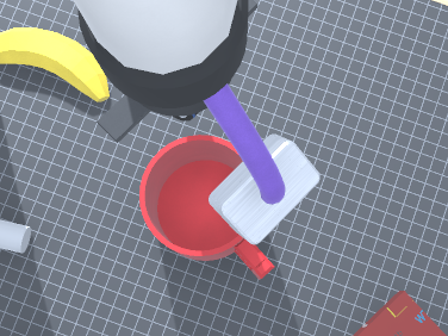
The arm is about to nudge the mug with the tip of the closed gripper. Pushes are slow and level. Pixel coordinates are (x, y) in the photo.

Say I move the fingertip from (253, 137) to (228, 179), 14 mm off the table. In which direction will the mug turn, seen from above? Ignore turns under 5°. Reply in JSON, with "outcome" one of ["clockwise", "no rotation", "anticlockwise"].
{"outcome": "no rotation"}
